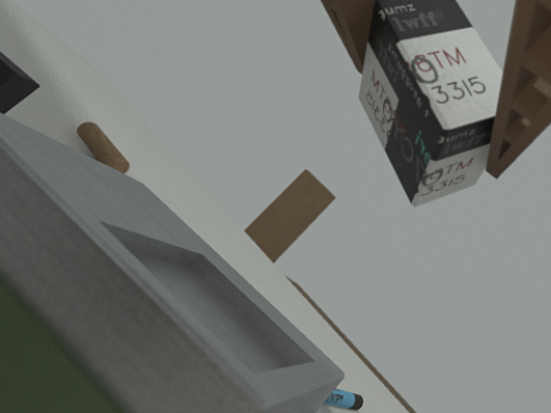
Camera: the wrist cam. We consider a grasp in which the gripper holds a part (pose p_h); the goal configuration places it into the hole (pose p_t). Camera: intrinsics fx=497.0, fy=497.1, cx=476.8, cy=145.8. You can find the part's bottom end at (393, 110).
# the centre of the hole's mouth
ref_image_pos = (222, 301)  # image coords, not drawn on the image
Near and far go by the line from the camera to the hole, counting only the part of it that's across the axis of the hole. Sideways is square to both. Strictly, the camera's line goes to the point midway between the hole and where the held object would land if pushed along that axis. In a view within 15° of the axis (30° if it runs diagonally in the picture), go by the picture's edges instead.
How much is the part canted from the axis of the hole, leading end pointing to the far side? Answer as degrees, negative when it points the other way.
-10
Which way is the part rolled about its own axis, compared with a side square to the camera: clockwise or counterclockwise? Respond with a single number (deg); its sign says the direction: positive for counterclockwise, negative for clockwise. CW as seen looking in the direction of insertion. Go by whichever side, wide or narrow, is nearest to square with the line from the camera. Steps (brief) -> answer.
Across its leading end, its midline runs from (365, 56) to (425, 171)
Square to the camera, that would run from (373, 38) to (413, 180)
So it's rolled about 31° clockwise
Answer: -31
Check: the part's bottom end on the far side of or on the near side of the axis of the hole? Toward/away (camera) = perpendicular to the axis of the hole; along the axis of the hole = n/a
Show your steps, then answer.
Leading end at (393, 110), hole at (222, 301)
Gap along the axis ≈ 57.2 mm
Pushed straight in, it lands at (209, 299)
Its miss has a component of 6.6 px to the near side
Scale that way ≈ 1.12 px/mm
Offset = 6.6 / 1.12 = 5.9 mm
Answer: near side
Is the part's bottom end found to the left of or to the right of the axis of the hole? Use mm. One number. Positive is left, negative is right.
2.2
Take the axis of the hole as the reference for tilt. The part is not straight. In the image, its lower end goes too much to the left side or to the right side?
left
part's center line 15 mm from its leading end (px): (446, 96)
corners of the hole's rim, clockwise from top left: (98, 220), (202, 254), (315, 361), (253, 373)
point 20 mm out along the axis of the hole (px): (289, 231)
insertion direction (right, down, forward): [-0.63, 0.72, -0.31]
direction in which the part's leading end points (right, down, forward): [-0.83, 0.27, -0.48]
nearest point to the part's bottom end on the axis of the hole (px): (396, 120)
